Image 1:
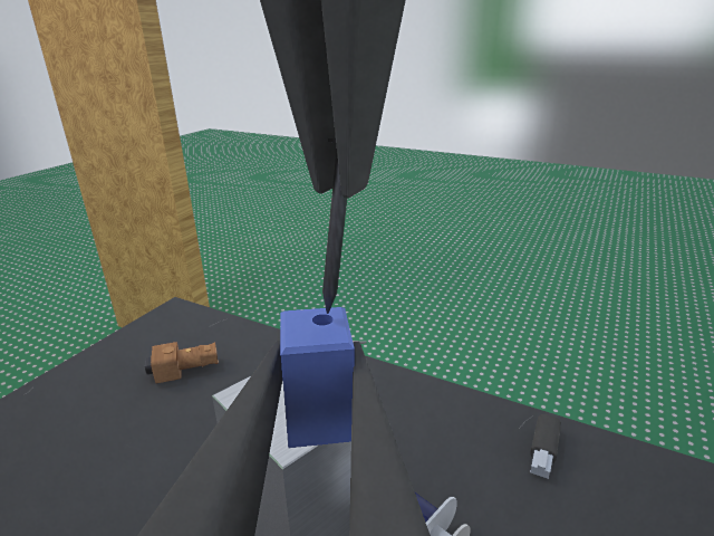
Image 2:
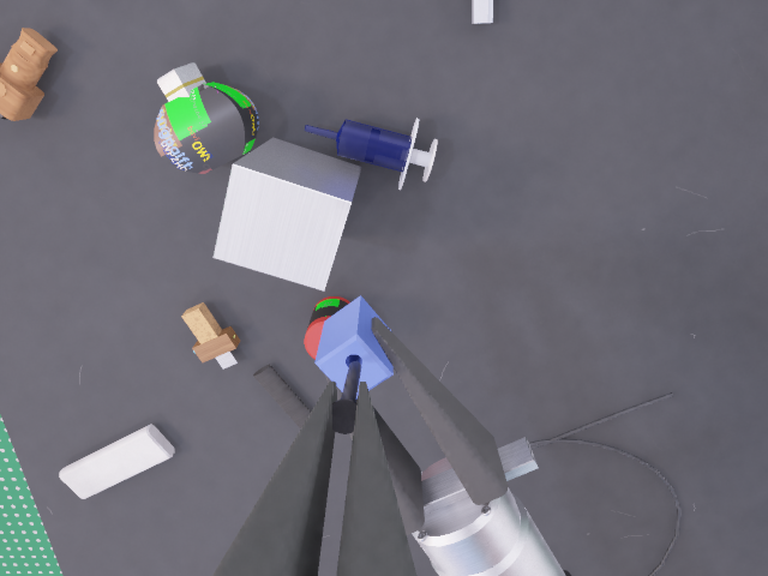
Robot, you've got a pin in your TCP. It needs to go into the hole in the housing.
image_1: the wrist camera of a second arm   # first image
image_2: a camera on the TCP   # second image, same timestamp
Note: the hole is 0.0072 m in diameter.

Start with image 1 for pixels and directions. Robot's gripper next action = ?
Tilt the pin's rear end 7.0° to the left and 11.9° toward the viewer, pivoting on its tip. Shift the pin 1.7 mm to the left. Then guide it straight in.

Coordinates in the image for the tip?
(327, 313)

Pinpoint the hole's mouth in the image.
(322, 319)

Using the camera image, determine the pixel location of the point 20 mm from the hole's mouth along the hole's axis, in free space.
(321, 267)

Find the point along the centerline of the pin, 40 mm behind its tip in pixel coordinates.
(339, 195)

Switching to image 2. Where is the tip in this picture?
(356, 361)

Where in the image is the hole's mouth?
(354, 361)

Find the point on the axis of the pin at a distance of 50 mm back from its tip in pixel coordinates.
(346, 408)

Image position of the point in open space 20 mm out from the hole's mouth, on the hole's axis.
(351, 388)

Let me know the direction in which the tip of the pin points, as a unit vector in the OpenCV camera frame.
[0.01, -0.16, 0.99]

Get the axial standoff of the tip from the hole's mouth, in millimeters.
2.2 mm

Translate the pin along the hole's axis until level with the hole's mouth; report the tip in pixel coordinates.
(356, 359)

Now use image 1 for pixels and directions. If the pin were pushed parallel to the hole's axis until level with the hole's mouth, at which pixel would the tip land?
(327, 318)

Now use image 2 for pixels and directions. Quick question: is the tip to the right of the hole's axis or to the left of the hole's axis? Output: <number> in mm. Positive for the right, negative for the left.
1.1

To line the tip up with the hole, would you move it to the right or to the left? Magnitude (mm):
Left, 1.1 mm
